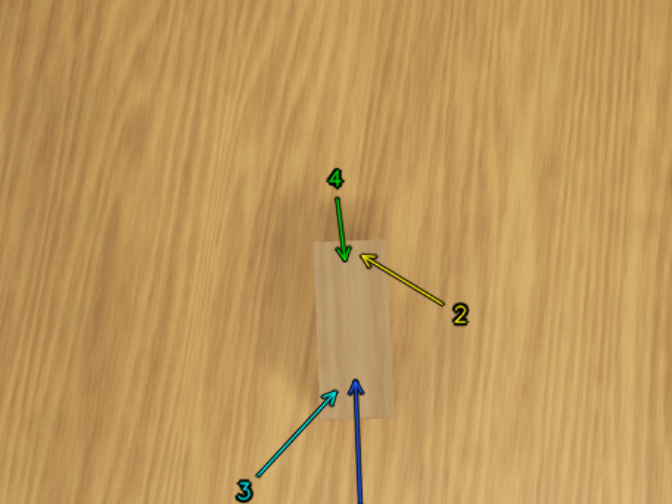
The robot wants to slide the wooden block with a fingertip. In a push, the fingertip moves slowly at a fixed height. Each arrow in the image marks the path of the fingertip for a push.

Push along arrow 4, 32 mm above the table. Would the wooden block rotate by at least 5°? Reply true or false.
false
